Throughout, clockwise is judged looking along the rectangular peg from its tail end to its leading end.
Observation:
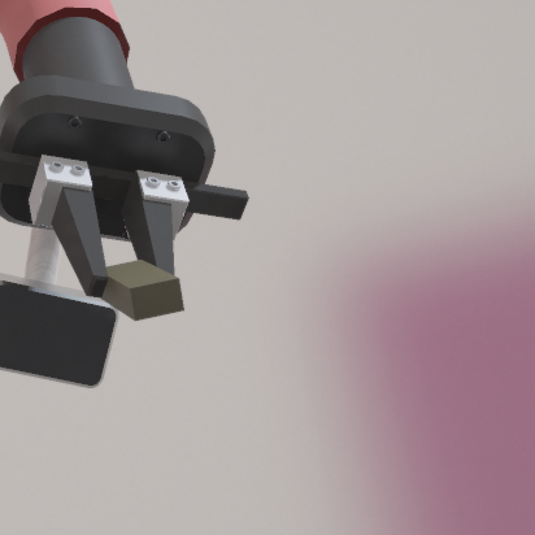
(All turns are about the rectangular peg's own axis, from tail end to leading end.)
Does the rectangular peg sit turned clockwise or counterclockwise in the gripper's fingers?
clockwise

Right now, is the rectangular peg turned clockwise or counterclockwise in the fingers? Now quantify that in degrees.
clockwise, 19.8 degrees
